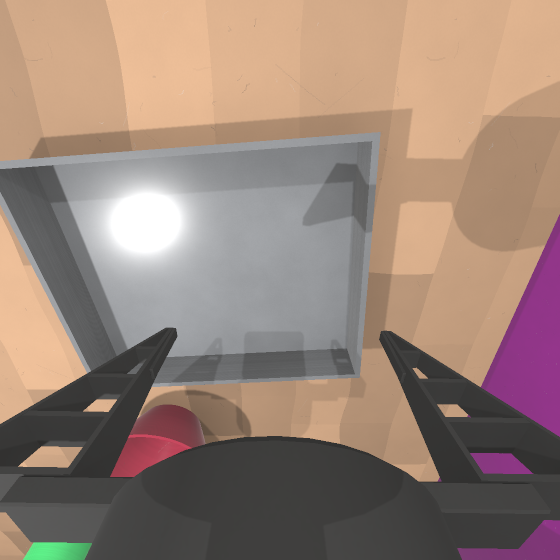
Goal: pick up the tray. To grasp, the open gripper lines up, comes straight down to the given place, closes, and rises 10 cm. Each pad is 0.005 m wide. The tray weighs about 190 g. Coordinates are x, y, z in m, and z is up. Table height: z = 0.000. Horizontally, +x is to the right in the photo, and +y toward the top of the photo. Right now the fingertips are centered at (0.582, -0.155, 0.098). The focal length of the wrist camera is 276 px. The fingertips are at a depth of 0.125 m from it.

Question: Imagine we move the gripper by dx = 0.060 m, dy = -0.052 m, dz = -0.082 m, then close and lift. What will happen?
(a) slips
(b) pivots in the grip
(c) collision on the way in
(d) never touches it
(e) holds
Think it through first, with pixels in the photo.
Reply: Open fingertips: (297, 321) and (411, 323)
Their height above the table: 0.016 m
Way in: clear.
The fingers overlap it by 0.018 m from their tips.
Width at the pads: 0.003 m
Once gripped, the pads press on it about 5° from head-on.
Weight: about 190 g
Center of mass: (213, 274), 0.116 m horizontally from the middle of where it's gripped
The pads can hold that.
Answer: e

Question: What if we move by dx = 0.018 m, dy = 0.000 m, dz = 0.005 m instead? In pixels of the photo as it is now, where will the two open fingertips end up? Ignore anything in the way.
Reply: (214, 338) and (424, 342)

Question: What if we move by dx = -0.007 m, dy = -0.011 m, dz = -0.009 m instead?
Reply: (172, 338) and (356, 340)
